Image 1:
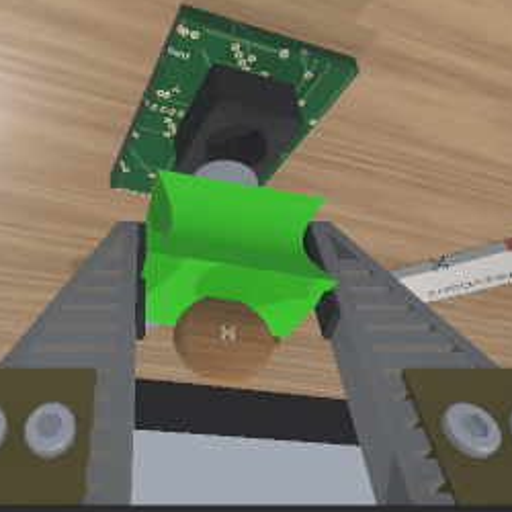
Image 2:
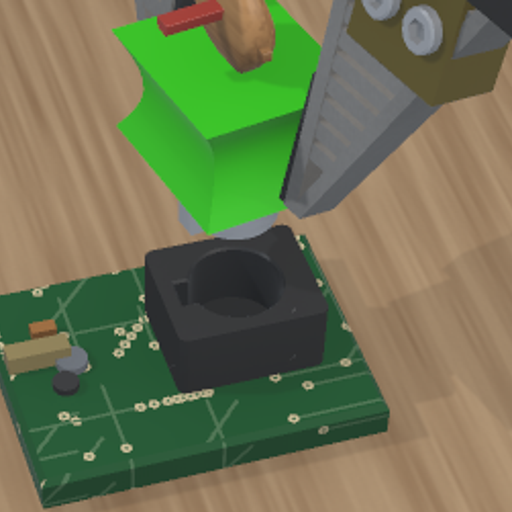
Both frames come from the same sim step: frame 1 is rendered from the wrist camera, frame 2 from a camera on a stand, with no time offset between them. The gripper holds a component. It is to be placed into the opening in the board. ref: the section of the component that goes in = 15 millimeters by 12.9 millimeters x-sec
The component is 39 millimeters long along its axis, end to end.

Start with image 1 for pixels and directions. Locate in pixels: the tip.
(224, 181)
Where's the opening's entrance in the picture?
(236, 150)
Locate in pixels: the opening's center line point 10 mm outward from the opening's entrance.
(240, 188)
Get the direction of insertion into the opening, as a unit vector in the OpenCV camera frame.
[0.00, -0.81, 0.59]
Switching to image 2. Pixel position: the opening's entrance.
(236, 281)
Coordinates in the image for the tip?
(235, 213)
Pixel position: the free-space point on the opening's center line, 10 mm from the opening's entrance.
(238, 231)
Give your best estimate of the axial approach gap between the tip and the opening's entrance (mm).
9.9 mm
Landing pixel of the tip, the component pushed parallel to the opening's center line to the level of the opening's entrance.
(232, 262)
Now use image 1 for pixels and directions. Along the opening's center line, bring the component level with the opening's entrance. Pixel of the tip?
(220, 144)
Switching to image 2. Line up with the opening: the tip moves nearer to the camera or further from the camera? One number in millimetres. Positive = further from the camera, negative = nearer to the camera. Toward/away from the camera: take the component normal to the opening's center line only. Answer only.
-4.0
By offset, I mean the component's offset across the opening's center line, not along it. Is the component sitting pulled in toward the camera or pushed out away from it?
Pushed out away from the camera, 4.0 mm.
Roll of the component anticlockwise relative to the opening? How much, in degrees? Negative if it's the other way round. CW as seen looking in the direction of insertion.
10.2
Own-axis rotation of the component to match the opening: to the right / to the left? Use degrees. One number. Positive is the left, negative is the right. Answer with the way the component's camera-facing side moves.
10.2
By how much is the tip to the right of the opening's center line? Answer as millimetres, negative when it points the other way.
-0.6
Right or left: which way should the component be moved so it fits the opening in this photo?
right
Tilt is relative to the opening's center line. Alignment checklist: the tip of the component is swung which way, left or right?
right
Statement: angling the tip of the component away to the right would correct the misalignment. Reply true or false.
false
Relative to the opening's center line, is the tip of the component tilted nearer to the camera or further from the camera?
Nearer
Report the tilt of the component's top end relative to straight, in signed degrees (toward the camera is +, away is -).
-5.0°
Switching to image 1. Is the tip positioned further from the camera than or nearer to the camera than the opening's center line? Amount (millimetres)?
Nearer, 2.6 mm
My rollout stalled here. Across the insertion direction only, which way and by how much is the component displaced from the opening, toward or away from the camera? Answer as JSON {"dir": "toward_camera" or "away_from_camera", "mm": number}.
{"dir": "toward_camera", "mm": 2.6}
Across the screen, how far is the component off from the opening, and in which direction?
3.0 mm to the left
